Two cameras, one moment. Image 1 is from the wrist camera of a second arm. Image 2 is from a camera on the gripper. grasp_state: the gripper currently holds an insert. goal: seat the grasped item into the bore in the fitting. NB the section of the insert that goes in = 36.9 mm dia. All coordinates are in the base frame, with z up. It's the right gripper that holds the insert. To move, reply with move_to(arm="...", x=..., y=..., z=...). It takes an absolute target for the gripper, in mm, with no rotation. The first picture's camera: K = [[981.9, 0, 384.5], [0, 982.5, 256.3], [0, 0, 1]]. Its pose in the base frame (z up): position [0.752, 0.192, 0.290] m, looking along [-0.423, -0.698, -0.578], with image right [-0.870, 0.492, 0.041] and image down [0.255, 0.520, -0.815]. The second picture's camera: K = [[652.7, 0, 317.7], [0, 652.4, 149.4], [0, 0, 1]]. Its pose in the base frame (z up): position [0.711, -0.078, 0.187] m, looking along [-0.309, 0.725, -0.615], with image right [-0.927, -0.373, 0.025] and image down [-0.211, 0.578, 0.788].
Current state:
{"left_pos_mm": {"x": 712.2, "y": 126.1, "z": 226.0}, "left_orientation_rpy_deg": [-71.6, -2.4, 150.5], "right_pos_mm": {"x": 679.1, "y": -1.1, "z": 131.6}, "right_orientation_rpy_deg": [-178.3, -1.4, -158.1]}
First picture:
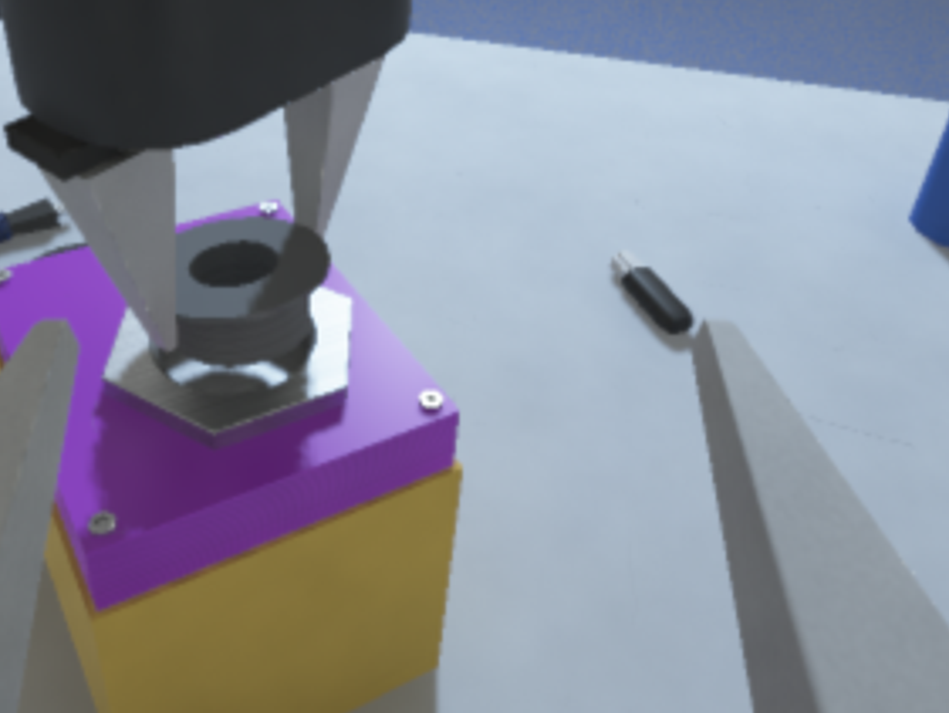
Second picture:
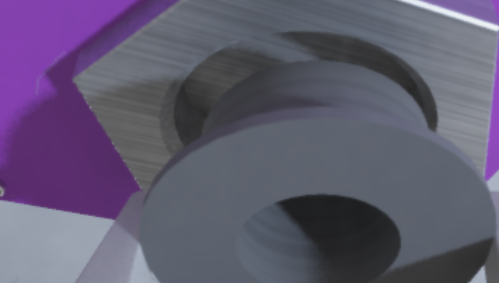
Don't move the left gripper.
move_to(arm="left", x=712.2, y=126.1, z=226.0)
